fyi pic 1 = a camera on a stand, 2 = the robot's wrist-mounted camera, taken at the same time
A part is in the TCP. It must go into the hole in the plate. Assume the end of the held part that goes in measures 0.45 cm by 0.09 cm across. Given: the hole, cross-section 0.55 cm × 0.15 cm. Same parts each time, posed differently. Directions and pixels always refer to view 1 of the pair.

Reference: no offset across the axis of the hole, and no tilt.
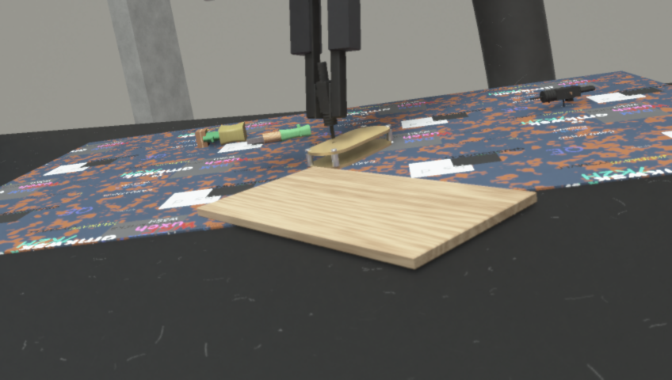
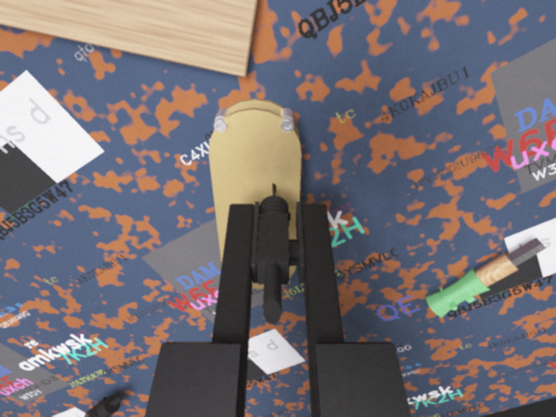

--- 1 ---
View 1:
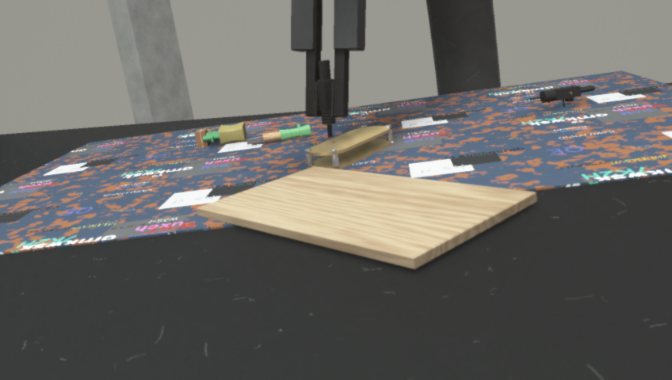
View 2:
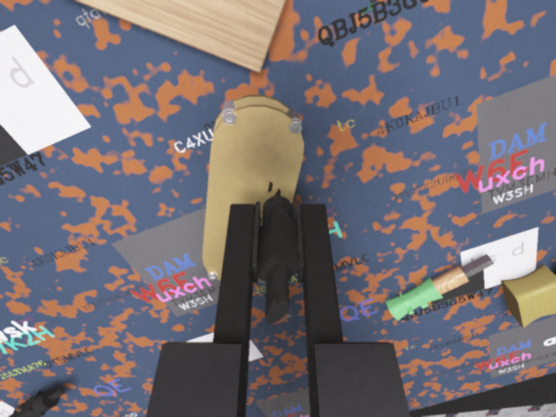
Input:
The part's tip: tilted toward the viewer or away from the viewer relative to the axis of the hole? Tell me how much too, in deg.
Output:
away, 3.3°
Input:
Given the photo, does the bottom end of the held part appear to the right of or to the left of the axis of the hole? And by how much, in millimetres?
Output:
left, 2.1 mm
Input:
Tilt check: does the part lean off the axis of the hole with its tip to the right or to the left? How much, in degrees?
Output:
left, 3.9°
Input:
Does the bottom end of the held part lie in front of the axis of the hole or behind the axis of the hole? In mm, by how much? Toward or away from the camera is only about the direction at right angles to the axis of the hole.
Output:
behind, 1.1 mm
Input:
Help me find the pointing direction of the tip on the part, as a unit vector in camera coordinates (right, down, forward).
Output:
[0.07, 0.94, 0.32]

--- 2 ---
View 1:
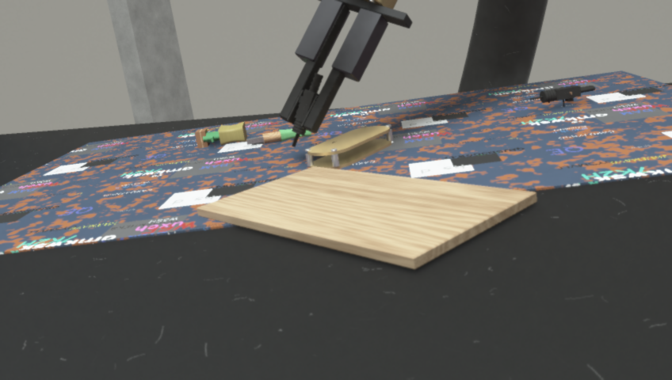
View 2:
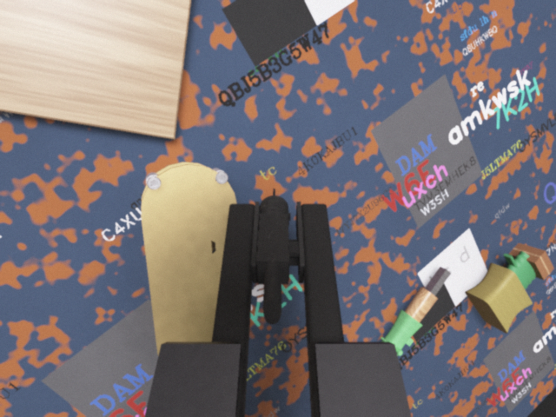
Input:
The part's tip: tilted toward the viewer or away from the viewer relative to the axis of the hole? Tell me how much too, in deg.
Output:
toward, 4.5°
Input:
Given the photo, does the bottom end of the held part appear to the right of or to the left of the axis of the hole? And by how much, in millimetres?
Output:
left, 31.4 mm
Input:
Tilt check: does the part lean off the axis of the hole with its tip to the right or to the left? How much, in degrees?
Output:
left, 29.0°
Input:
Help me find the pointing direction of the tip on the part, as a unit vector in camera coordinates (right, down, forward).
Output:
[-0.35, 0.92, 0.15]

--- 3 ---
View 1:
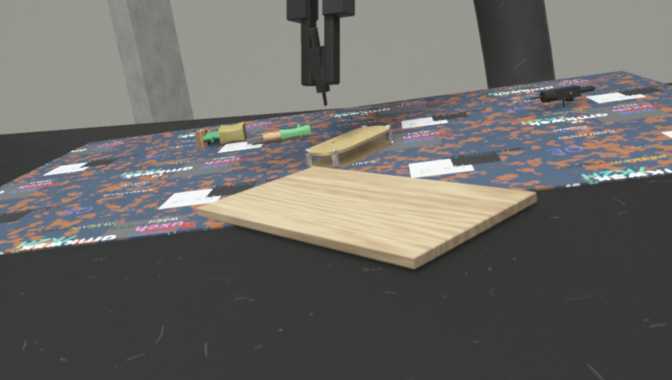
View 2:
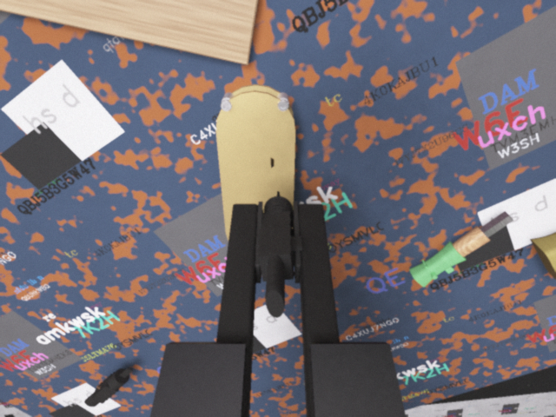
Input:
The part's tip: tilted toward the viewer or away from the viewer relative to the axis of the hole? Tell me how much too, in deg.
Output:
away, 2.7°
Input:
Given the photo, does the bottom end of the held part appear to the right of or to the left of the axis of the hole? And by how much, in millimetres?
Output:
left, 1.9 mm
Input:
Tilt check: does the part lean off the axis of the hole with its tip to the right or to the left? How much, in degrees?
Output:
right, 0.6°
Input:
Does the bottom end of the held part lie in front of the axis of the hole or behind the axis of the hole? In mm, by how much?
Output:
behind, 2.3 mm
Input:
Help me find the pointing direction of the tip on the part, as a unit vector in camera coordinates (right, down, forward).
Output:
[0.15, 0.94, 0.31]

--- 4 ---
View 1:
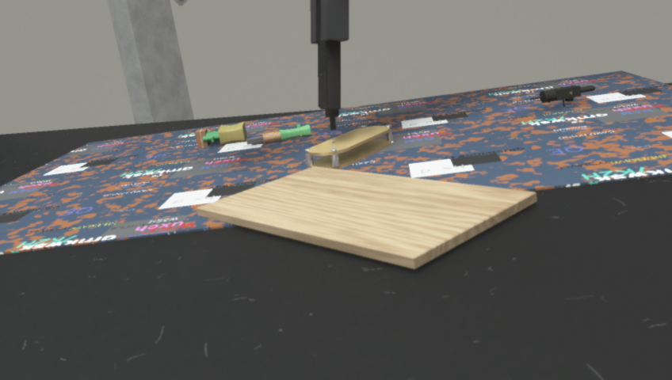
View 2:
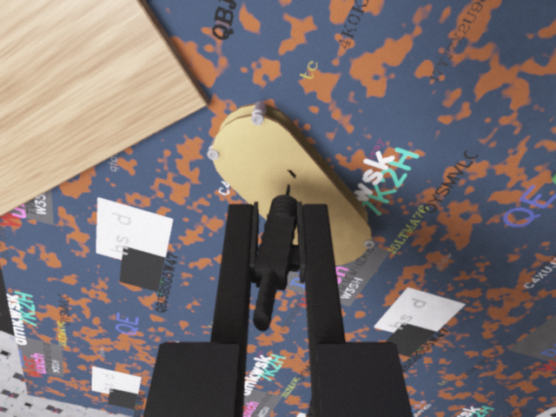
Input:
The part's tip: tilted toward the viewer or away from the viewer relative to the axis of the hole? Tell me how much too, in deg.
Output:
away, 3.8°
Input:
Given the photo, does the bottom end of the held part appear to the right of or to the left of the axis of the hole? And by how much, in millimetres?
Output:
right, 1.0 mm
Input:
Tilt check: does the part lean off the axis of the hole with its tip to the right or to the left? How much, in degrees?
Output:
left, 4.9°
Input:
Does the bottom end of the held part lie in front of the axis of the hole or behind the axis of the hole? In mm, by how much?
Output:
in front, 0.8 mm
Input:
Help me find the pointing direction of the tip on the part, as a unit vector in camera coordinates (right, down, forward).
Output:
[0.06, 0.94, 0.33]

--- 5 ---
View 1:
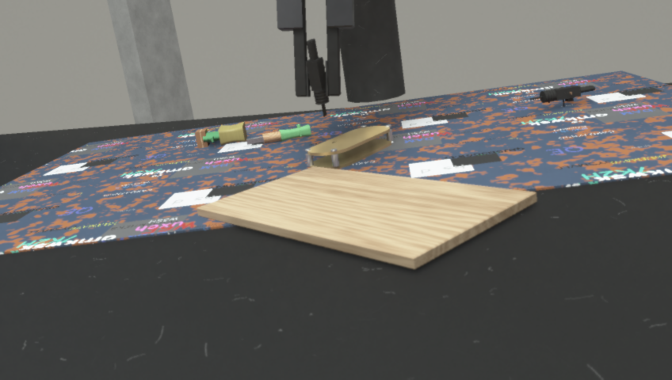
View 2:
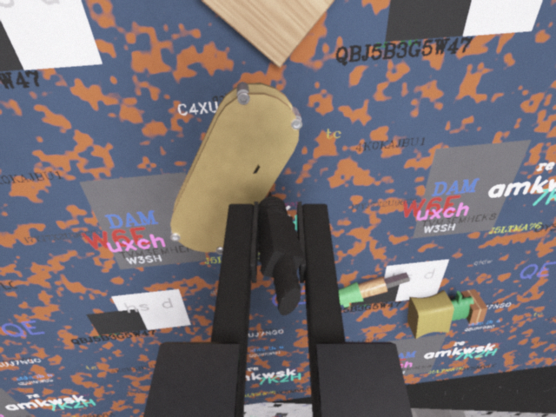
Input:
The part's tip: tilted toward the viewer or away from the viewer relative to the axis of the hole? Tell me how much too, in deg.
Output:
away, 8.9°
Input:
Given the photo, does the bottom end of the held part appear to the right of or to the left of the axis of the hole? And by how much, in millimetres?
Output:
left, 3.5 mm
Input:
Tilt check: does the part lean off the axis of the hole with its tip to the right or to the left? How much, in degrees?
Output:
right, 2.0°
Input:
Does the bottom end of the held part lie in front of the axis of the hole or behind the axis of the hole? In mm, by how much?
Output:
in front, 0.2 mm
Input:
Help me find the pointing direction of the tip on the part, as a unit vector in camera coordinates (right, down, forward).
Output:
[0.17, 0.90, 0.41]
